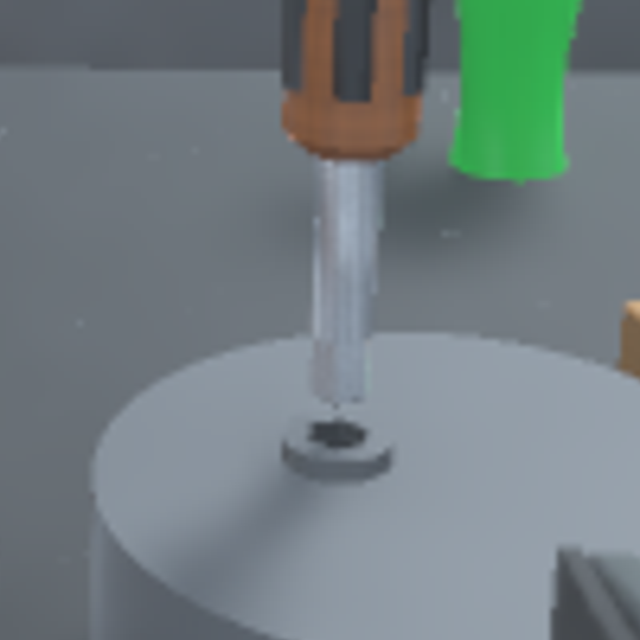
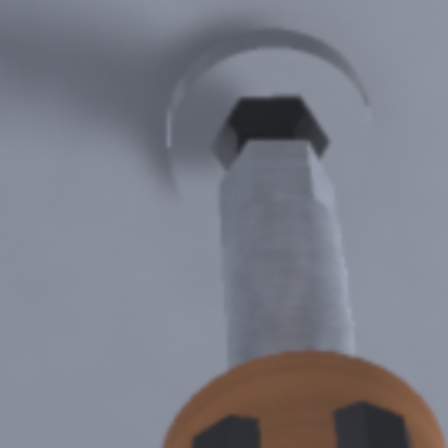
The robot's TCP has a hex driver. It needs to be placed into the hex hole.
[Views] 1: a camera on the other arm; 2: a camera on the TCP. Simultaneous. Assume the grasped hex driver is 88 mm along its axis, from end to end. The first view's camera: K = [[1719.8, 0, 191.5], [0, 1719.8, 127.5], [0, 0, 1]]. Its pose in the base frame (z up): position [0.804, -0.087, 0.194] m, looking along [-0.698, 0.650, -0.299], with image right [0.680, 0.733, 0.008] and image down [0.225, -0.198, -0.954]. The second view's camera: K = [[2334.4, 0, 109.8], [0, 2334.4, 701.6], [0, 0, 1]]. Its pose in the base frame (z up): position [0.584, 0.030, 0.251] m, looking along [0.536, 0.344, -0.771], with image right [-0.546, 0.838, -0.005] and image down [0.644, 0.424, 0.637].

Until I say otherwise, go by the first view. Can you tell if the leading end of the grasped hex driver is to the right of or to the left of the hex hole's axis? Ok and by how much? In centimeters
0.00 cm

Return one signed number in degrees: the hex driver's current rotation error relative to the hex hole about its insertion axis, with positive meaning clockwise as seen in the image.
3

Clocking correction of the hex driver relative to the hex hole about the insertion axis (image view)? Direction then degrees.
CCW 3 deg

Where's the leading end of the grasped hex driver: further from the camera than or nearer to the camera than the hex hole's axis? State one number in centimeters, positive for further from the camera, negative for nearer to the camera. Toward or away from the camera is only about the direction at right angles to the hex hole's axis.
0.01

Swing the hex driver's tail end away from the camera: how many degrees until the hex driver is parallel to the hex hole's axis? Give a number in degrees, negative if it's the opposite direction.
0
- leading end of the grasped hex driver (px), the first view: (339, 393)
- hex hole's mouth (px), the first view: (338, 434)
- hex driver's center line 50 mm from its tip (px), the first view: (353, 68)
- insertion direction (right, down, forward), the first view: [-0.01, 0.95, 0.30]
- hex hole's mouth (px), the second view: (270, 145)
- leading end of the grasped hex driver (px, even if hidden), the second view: (275, 183)
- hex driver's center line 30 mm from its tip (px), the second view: (293, 384)
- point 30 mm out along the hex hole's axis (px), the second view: (289, 332)
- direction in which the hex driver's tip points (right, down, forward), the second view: [0.01, -0.64, 0.77]
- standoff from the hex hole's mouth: 0.67 cm
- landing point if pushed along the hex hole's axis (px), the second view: (271, 145)
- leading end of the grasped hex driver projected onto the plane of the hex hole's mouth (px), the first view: (338, 434)

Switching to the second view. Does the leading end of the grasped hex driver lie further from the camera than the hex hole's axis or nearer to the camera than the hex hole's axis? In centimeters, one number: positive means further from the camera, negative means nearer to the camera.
0.00

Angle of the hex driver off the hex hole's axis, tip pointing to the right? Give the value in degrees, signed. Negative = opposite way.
0
